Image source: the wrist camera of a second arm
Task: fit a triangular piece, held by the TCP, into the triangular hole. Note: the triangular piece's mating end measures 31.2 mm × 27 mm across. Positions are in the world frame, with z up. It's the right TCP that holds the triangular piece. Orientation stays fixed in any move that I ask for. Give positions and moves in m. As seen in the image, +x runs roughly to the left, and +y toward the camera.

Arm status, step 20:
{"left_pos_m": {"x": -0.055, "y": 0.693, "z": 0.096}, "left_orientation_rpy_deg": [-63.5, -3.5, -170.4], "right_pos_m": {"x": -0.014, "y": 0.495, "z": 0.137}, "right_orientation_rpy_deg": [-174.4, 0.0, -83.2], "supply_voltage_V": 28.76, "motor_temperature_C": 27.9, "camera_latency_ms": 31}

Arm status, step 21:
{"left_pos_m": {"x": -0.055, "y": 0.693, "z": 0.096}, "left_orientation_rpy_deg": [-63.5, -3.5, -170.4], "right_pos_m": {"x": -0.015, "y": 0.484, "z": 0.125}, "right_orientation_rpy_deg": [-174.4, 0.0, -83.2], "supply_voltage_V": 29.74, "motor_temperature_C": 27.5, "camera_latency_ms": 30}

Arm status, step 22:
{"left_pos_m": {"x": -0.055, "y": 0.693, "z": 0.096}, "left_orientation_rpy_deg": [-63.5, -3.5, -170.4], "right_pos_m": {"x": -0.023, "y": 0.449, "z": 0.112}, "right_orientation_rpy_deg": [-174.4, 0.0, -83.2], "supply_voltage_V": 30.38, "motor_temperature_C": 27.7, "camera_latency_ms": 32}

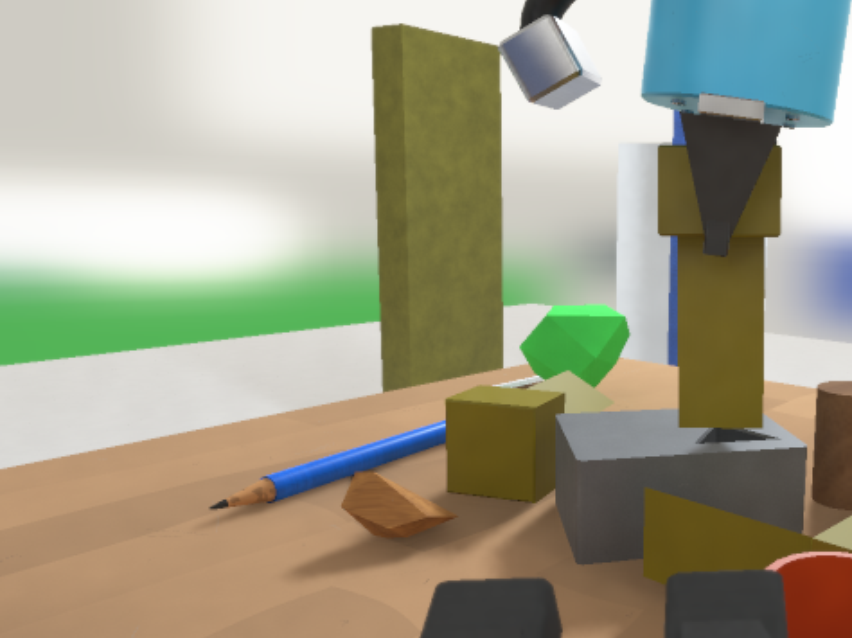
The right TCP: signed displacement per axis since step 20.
{"x": -0.009, "y": -0.046, "z": -0.025}
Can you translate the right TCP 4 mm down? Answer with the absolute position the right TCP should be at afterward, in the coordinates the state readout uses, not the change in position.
{"x": -0.023, "y": 0.449, "z": 0.108}
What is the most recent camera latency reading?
32 ms
